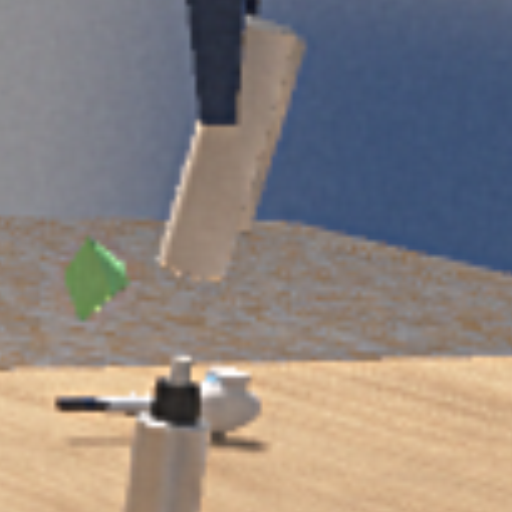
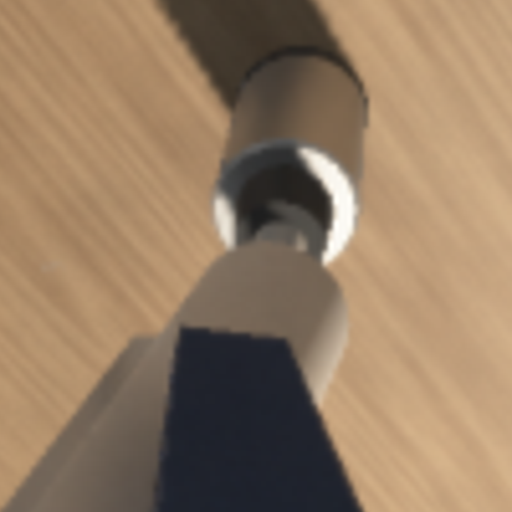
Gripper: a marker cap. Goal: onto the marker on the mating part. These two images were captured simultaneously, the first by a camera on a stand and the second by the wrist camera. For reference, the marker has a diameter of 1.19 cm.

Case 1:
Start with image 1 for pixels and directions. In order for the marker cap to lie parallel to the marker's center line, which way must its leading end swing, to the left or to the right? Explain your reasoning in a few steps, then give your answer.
Leading end at [191, 268]
50 mm back along its center line: [254, 54]
If it were straight, that would be at [221, 44]
The difference has a component of 34.3 px to the right
At about 4.55 px/mm, that's 34.3 / 4.55 = 7.5 mm
Its back end leans asin(7.5 / 50) = 9° that way, so its leading end points to the left
Answer: right
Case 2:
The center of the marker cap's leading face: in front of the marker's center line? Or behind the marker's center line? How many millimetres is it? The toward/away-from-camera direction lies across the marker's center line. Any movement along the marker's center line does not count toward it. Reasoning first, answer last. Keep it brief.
Image 1: leading end at [191, 268], marker at [182, 356]
Image 2: leading end at [270, 317], marker at [274, 270]
Let g be the gap along the axis, d the offset away from image 1's camera, and s the offset to the right in image 1
s ≈ -0.6 mm
In image 1 it looks 20.0 mm out along the axis: 0.99 g + 0.16 d = 20.0
In image 2 it looks 4.5 mm out along the axis: 0.47 g + 0.88 d + 0.04 s = 4.5
Solving: g = 21.2 mm, d = -6.2 mm
Answer: in front, 6.2 mm
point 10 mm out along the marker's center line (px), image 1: [187, 314]
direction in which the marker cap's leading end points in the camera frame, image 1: [-0.25, 0.90, 0.36]
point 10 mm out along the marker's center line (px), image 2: [267, 315]
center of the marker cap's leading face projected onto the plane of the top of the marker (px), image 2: [286, 218]
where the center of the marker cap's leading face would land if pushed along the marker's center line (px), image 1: [178, 361]
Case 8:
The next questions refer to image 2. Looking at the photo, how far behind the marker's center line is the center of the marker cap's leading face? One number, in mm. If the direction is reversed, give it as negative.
-6.4
